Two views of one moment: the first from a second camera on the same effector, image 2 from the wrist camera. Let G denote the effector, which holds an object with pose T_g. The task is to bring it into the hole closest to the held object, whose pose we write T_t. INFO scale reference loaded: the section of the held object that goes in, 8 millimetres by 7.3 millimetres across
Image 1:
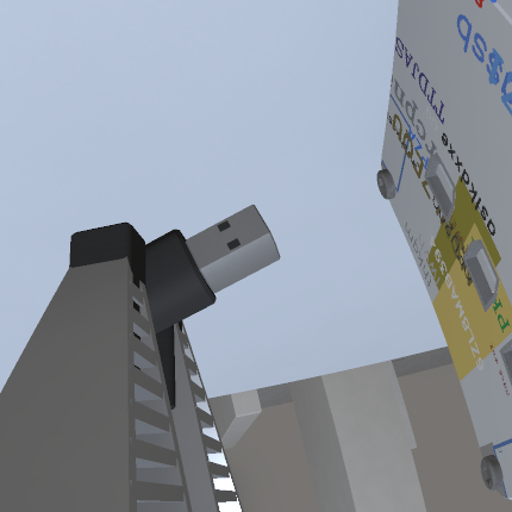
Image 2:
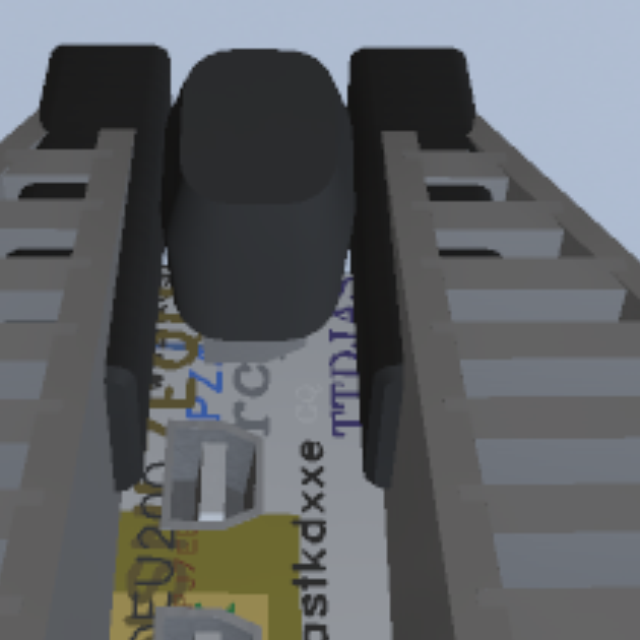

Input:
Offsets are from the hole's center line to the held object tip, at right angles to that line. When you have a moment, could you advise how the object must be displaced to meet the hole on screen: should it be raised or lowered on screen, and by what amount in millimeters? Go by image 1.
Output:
Lowered, 0.7 mm
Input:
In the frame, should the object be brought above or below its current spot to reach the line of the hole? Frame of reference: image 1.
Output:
Below
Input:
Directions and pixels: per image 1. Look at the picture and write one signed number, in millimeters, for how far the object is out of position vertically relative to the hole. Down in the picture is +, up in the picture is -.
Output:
-0.7 mm
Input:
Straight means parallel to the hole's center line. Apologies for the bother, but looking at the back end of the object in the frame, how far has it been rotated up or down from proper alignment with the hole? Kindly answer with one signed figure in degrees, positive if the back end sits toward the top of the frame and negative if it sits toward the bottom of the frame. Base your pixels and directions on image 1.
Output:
-12°
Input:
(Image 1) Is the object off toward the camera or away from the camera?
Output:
toward the camera
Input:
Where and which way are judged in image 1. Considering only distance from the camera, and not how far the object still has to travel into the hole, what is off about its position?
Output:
It is too close to the camera
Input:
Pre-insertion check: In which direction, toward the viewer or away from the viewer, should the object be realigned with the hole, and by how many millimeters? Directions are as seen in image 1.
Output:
Away from the viewer, 0.7 mm
